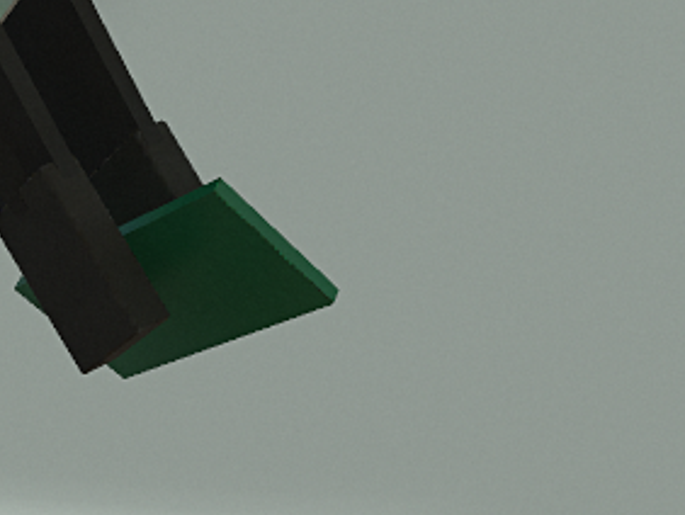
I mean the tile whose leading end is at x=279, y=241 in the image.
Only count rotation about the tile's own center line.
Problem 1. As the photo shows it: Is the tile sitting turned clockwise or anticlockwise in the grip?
anticlockwise
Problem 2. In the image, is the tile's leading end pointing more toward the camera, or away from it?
toward
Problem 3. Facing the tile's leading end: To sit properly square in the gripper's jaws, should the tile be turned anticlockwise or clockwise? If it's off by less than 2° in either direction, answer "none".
clockwise
